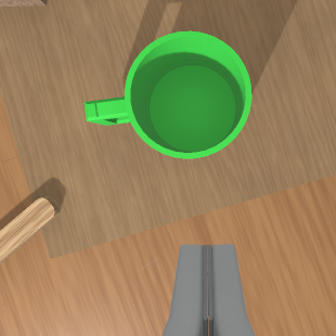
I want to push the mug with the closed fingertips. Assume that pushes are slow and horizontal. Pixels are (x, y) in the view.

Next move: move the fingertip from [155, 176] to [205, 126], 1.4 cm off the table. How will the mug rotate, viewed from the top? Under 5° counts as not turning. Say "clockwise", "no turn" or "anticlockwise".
anticlockwise
